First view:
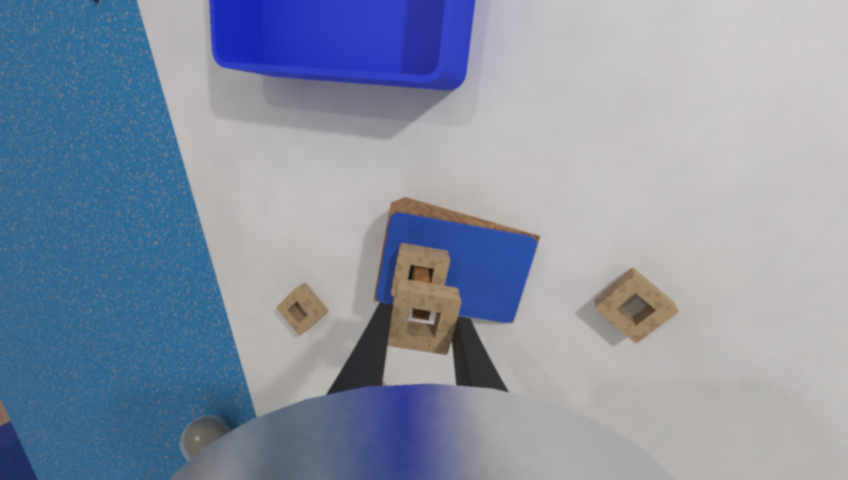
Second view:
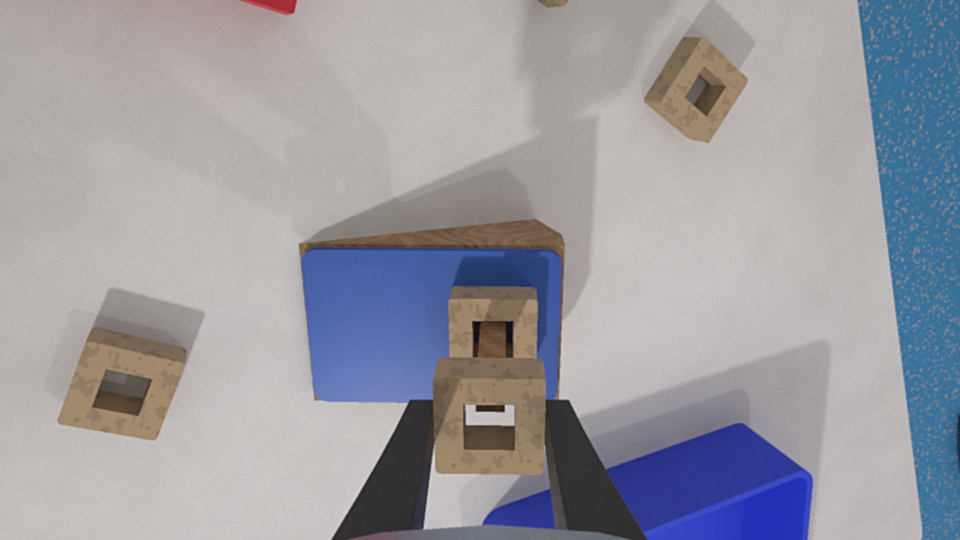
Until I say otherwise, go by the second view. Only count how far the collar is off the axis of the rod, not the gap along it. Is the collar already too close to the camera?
No
